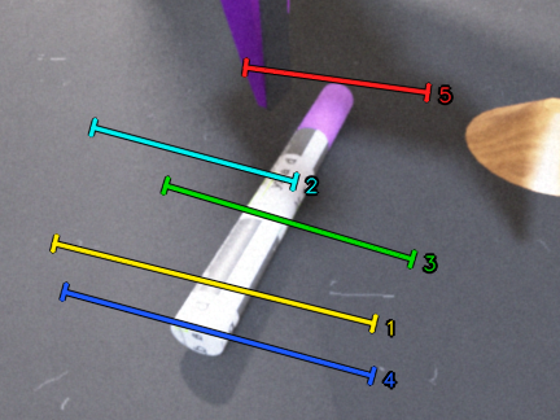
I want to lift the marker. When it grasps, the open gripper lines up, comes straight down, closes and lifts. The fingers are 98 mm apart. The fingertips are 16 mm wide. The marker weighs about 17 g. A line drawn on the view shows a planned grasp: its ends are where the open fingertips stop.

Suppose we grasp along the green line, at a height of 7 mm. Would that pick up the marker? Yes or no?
Yes
